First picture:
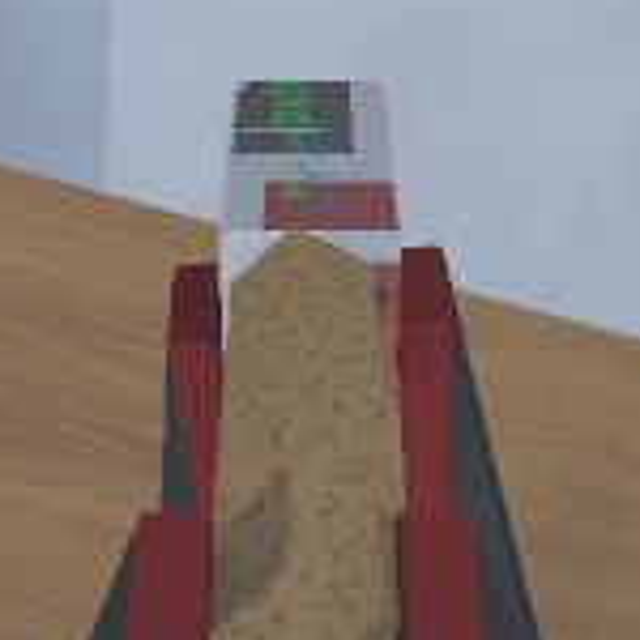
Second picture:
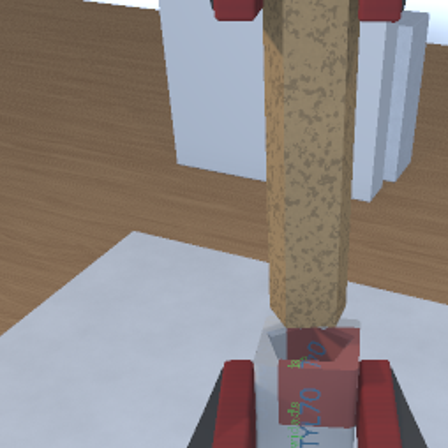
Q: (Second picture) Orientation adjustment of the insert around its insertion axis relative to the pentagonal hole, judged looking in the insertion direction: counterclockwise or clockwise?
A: clockwise
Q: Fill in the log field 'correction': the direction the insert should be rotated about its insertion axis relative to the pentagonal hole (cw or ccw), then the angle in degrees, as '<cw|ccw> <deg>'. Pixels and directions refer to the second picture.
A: cw 8.0
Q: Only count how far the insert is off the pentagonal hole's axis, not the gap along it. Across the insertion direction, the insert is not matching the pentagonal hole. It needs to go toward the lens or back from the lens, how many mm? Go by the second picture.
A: Toward the lens, 5.7 mm.
